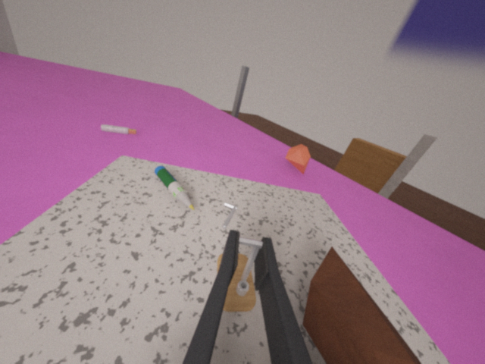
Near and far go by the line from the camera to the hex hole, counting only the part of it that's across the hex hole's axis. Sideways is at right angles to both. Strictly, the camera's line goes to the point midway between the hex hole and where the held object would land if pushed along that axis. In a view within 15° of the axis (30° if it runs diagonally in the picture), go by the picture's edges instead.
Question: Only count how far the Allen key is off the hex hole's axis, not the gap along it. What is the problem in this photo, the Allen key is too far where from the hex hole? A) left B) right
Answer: A
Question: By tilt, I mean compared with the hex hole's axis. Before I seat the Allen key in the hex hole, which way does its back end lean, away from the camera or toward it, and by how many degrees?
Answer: Away from the camera, by 1.8 degrees.
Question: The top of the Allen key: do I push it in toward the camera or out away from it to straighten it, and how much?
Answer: In toward the camera, 1.8 degrees
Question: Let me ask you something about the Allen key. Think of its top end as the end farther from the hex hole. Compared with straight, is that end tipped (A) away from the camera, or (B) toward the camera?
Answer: A
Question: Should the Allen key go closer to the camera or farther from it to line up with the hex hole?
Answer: Closer
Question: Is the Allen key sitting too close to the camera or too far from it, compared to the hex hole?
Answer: Too far
